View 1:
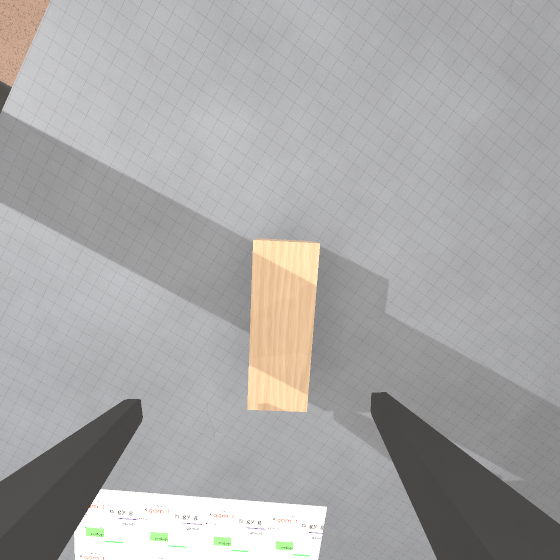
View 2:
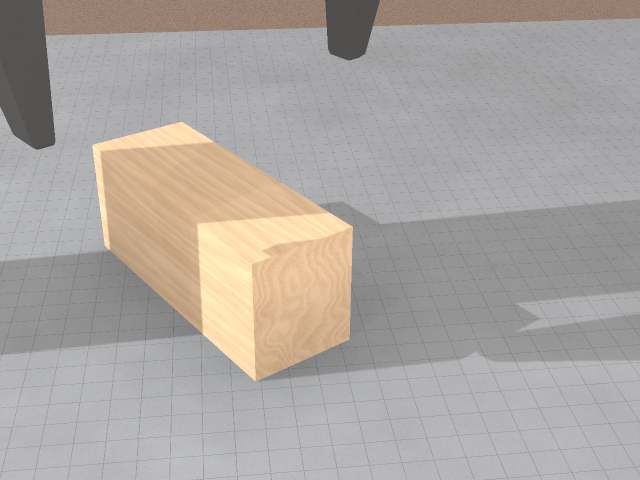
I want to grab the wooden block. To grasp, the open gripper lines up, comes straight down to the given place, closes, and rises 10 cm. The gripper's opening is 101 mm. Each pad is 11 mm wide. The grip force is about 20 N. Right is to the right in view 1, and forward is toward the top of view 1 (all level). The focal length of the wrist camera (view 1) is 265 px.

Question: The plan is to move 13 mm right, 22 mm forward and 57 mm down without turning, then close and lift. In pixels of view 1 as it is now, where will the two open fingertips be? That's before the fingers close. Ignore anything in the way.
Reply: (203, 318) and (361, 314)

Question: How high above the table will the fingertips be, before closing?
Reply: 23 mm

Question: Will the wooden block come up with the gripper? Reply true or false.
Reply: true
